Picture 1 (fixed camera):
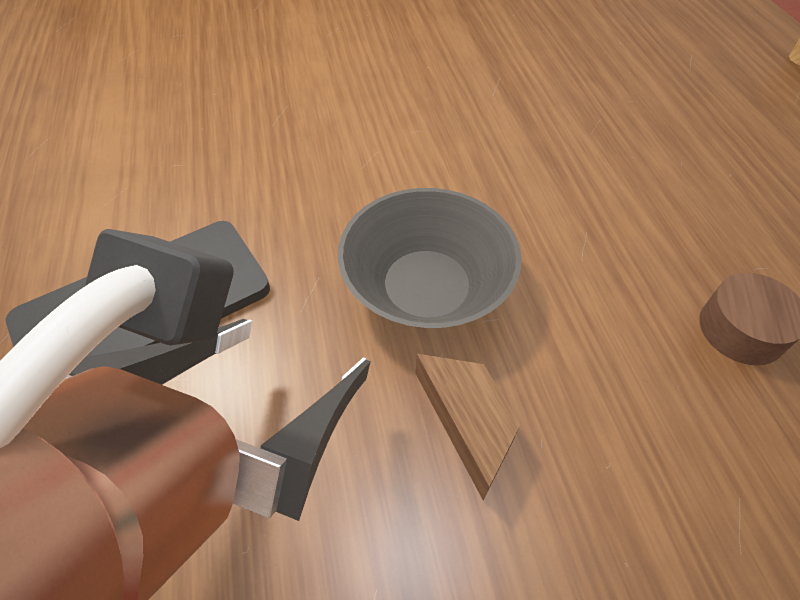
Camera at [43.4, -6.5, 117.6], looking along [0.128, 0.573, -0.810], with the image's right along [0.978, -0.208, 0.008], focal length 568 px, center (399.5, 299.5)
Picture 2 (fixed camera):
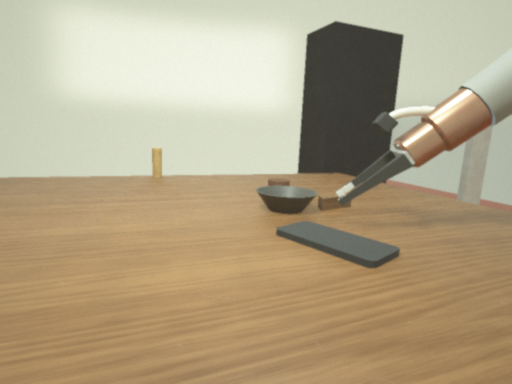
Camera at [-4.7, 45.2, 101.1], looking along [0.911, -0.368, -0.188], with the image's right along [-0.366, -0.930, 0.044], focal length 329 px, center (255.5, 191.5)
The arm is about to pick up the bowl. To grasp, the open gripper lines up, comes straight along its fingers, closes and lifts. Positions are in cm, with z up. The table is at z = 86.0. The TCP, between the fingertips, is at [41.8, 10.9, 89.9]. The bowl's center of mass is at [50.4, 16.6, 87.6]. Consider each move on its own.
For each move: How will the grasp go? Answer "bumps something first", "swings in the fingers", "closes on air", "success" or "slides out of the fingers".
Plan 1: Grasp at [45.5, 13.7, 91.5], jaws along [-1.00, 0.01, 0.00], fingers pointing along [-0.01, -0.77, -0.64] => closes on air
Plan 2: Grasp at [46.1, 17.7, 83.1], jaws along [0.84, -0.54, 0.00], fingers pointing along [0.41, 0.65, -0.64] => bumps something first
